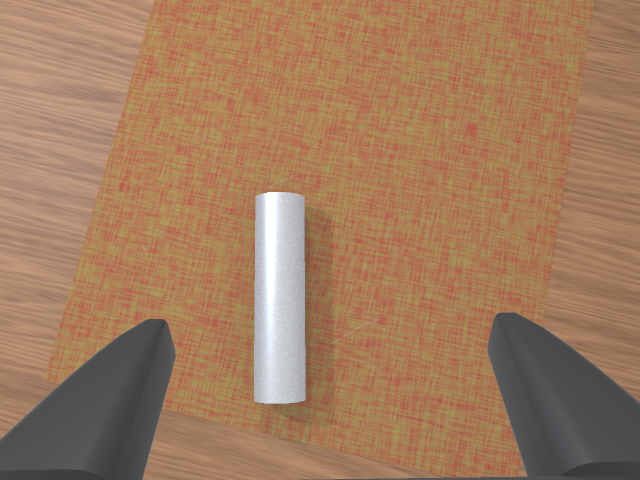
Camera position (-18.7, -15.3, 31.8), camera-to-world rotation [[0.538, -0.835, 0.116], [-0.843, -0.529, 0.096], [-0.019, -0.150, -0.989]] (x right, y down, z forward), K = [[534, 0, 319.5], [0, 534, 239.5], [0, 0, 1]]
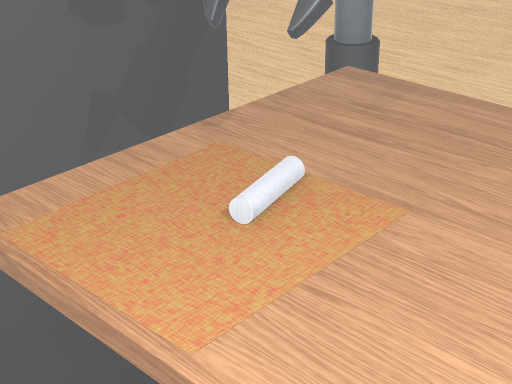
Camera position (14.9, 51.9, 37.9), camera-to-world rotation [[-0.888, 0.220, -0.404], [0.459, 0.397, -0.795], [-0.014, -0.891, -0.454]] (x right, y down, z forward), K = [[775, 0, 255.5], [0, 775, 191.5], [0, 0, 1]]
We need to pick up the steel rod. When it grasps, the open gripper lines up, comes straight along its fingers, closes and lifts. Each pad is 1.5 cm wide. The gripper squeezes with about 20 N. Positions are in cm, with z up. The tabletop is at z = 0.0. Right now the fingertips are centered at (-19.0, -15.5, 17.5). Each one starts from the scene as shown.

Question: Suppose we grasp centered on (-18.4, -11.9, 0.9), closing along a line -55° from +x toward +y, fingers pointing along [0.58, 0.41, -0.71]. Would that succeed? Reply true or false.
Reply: true

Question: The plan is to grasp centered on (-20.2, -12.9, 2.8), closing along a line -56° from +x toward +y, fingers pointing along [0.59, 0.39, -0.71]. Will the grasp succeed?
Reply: No

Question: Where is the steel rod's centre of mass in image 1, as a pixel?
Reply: (279, 295)
